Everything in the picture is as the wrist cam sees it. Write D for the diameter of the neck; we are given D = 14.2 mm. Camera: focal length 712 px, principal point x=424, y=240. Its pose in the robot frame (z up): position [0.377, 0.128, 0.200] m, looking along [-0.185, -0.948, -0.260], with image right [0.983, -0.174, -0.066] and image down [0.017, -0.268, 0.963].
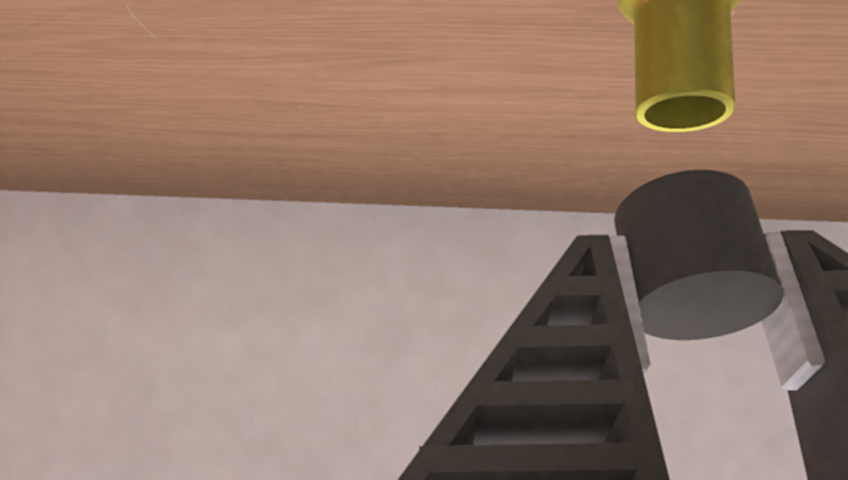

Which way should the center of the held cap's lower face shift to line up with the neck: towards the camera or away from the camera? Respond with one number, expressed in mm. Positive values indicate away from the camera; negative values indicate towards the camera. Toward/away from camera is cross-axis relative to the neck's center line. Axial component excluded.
-3.2
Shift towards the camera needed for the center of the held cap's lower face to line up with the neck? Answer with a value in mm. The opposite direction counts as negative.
3.2
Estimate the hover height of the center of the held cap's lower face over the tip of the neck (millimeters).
14.2
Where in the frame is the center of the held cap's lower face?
x=680, y=210
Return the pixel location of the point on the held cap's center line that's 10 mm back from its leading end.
x=695, y=267
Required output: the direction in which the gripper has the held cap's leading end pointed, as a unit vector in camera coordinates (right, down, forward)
[-0.01, -0.83, 0.56]
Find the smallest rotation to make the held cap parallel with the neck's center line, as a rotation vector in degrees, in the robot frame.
[18, -7, 0]
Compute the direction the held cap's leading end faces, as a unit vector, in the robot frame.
[-0.12, -0.31, -0.94]
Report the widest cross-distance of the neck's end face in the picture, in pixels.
100
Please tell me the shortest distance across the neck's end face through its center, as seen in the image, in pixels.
40
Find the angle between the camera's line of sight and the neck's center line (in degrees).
65
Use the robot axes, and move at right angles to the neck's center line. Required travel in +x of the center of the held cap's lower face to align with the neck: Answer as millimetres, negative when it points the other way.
0.4
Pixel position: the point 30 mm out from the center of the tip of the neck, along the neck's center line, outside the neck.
x=690, y=310
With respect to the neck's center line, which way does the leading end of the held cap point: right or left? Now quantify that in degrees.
10 deg left
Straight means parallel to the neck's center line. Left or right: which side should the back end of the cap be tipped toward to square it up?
Left
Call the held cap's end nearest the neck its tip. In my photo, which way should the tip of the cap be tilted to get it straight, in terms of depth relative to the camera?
Toward the camera
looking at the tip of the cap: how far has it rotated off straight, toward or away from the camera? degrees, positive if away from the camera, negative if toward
+17°
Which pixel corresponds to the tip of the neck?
x=684, y=113
